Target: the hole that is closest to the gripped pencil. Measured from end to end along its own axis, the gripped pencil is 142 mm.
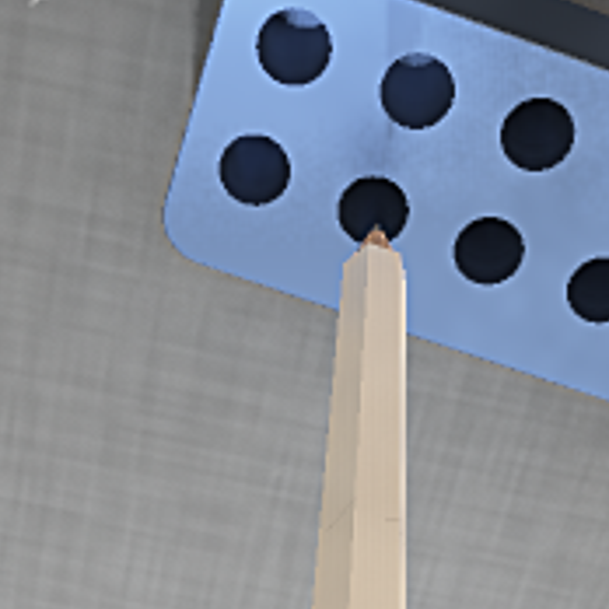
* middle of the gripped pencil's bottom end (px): (376, 228)
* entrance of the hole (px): (373, 211)
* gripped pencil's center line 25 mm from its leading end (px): (374, 286)
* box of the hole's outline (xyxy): [337, 175, 408, 245]
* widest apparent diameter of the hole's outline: 72 px
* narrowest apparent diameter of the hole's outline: 69 px
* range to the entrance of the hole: 26.6 cm
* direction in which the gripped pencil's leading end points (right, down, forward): [0.05, -0.55, 0.84]
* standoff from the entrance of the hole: 8.8 mm
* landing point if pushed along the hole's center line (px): (377, 210)
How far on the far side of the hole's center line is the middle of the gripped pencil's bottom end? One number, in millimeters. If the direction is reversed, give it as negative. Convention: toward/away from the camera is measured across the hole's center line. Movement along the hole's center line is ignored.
-0.1
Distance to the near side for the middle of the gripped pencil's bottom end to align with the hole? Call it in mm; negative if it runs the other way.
-0.1
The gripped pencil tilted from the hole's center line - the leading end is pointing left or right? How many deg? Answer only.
0 deg
